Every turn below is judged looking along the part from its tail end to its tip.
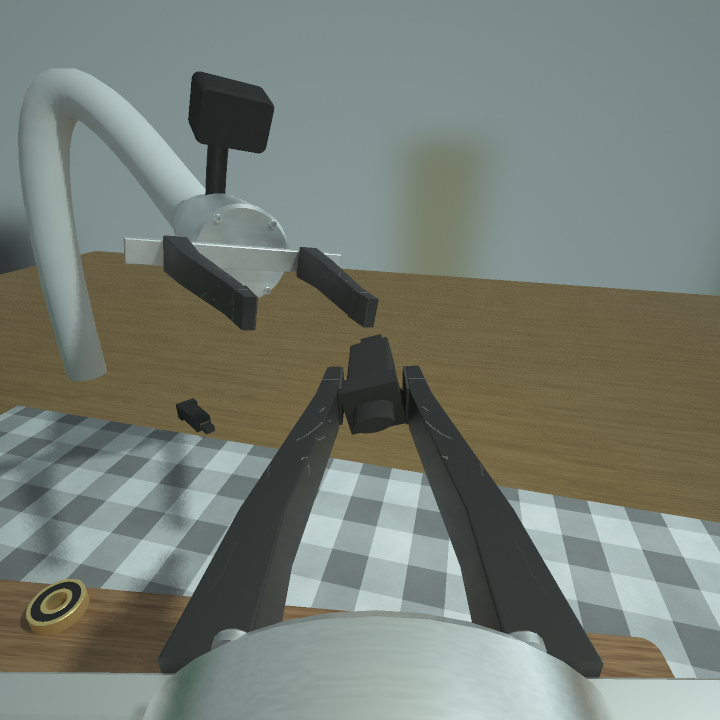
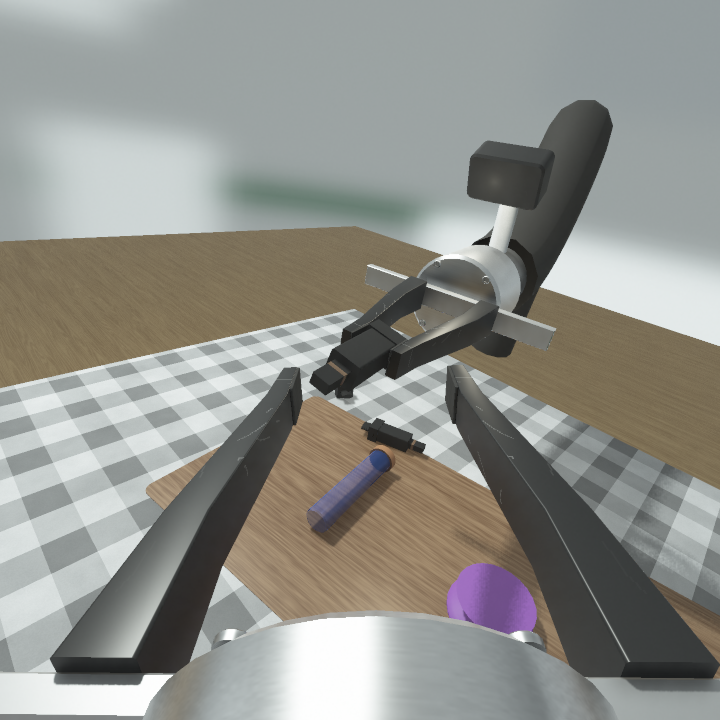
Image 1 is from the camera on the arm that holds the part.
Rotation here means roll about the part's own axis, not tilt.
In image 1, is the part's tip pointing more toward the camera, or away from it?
away
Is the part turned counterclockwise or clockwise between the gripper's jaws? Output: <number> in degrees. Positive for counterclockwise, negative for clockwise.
14
